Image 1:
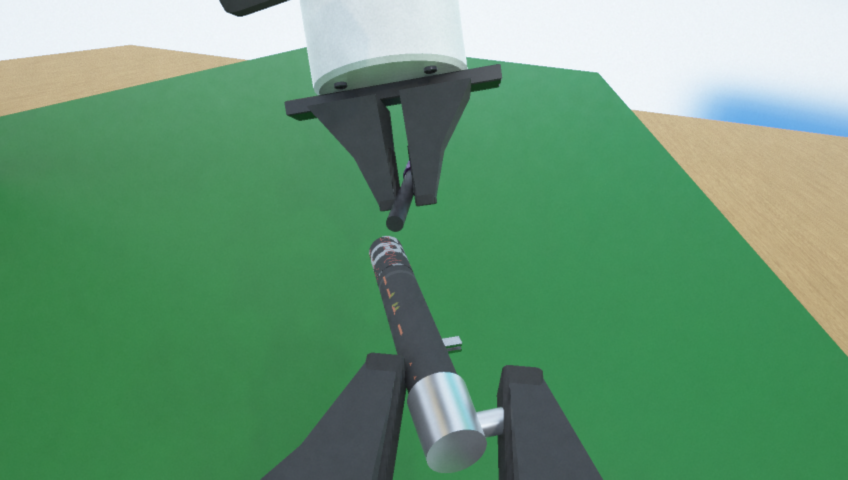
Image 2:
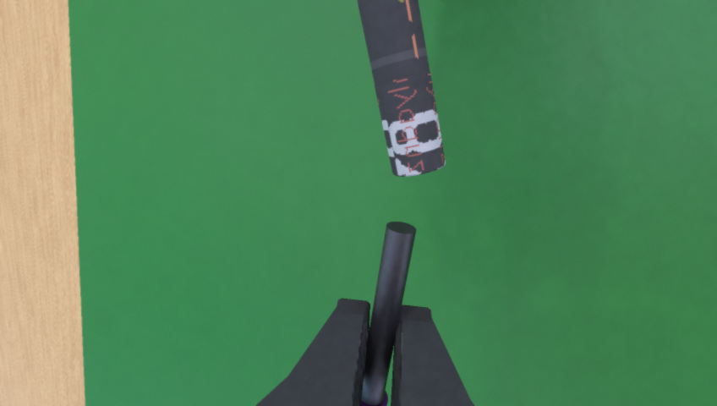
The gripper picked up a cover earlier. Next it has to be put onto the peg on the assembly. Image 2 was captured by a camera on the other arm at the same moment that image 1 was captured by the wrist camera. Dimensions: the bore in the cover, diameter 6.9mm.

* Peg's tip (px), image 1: (394, 223)
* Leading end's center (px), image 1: (385, 250)
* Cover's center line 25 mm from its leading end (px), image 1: (400, 292)
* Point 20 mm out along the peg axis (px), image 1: (383, 253)
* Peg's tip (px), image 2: (401, 227)
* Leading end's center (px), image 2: (418, 169)
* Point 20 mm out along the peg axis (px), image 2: (418, 133)
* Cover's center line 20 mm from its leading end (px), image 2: (400, 70)
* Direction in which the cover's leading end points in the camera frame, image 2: [0.22, 0.94, 0.26]
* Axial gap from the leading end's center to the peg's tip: 1.22 cm
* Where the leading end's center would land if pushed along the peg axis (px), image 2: (409, 222)
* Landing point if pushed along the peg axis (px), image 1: (392, 233)
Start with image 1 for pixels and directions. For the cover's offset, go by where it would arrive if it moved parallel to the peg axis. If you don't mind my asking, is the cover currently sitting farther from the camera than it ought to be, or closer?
farther
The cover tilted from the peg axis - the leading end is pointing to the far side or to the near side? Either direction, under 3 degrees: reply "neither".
Far side
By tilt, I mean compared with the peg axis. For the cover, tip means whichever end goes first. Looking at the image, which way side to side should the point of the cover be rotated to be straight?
Right
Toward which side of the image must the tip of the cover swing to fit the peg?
Right
